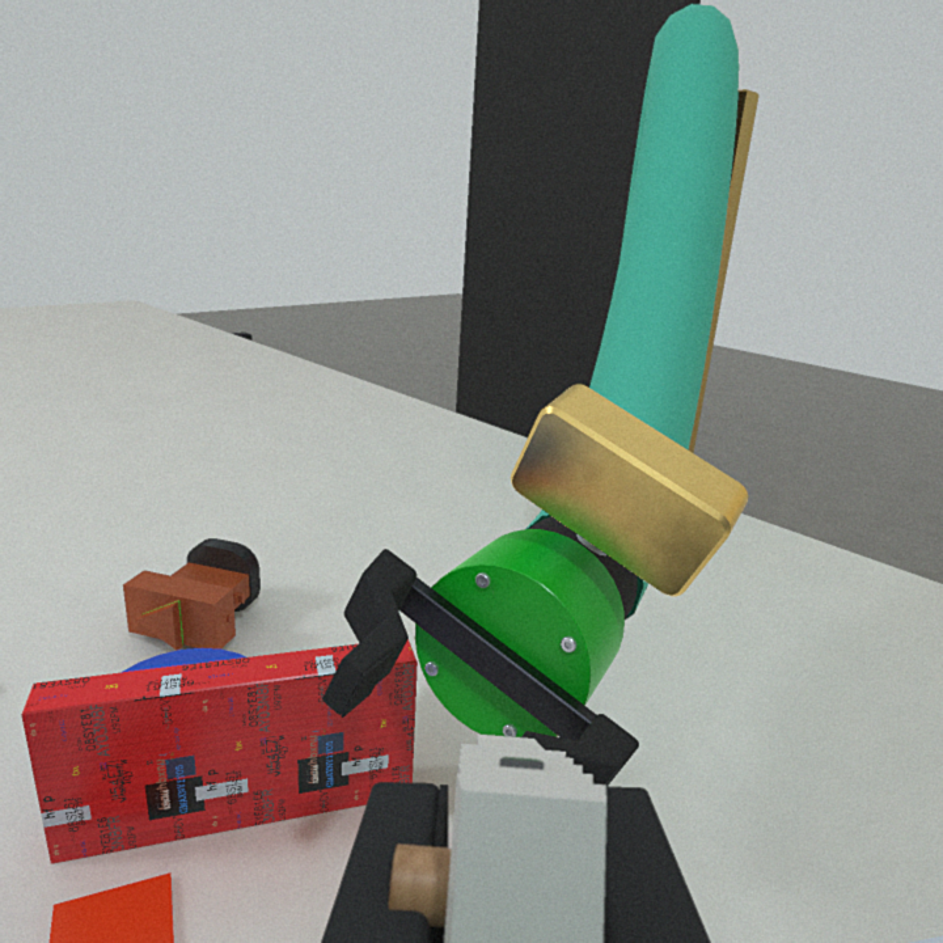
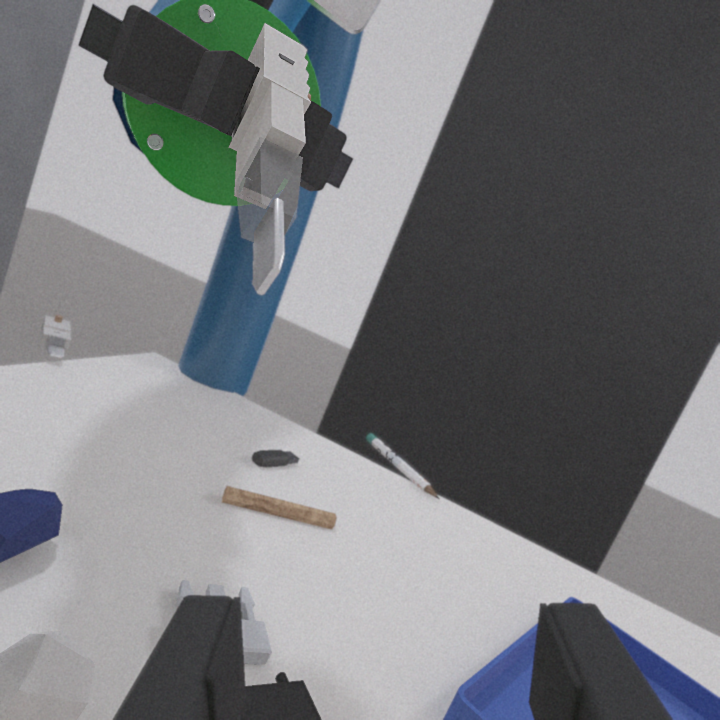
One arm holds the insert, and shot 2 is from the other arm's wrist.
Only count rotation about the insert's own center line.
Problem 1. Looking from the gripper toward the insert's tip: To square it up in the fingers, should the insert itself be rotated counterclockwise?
Yes

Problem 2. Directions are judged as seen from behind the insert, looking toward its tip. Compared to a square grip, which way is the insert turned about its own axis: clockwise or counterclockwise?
Clockwise
